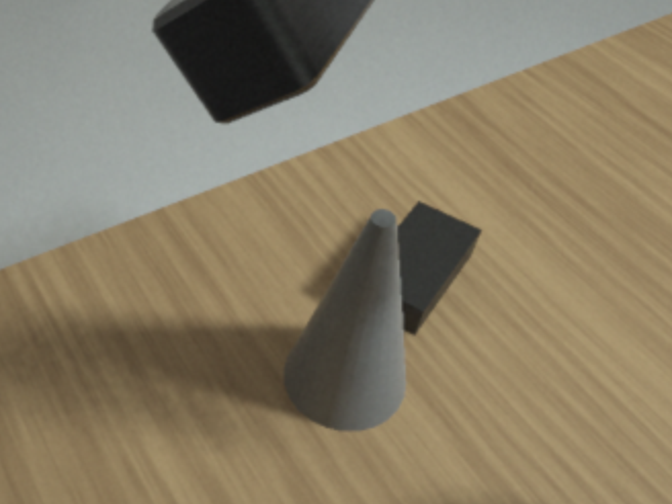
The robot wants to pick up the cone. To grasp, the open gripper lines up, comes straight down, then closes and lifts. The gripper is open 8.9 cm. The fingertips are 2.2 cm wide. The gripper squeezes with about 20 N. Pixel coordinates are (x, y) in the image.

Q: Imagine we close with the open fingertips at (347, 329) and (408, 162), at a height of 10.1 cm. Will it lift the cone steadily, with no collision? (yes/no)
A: yes
